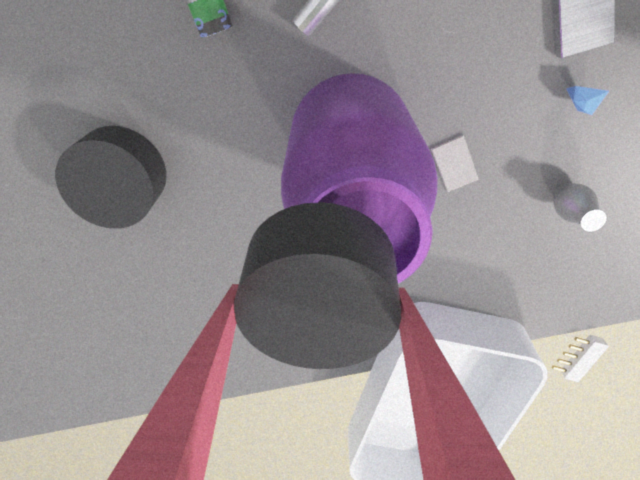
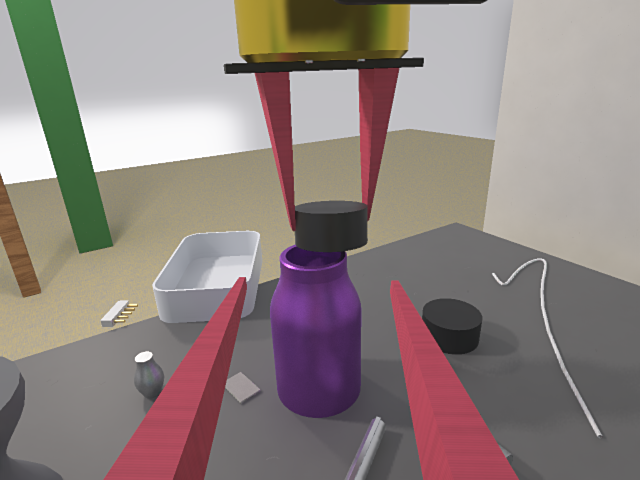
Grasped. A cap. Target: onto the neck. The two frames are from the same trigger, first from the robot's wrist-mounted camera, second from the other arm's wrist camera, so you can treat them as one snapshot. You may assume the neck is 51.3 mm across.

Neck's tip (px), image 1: x=365, y=240
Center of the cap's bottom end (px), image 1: x=320, y=263
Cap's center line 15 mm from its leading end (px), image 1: x=318, y=290
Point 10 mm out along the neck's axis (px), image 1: x=367, y=254
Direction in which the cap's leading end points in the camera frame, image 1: [0.05, -0.62, 0.78]
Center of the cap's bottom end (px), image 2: x=331, y=242
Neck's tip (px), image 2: x=313, y=254
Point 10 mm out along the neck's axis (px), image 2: x=312, y=242
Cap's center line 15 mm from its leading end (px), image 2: x=330, y=223
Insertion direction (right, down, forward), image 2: [0.03, 0.92, 0.39]
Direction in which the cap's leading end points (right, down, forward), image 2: [0.04, 0.97, 0.25]
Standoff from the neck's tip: 4.2 mm
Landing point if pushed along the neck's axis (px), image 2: x=331, y=247
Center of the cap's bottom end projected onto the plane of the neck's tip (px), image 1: x=320, y=257
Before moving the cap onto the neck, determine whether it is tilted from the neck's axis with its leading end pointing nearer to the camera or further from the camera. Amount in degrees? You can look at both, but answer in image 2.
8.3° nearer
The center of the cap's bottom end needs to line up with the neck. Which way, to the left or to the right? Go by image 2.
Left
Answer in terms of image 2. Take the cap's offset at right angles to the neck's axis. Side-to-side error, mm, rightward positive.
14.3 mm
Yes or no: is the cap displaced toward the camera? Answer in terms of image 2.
No
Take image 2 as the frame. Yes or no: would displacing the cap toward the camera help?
Yes
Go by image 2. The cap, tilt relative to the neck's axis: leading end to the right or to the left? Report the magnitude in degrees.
0.1° right
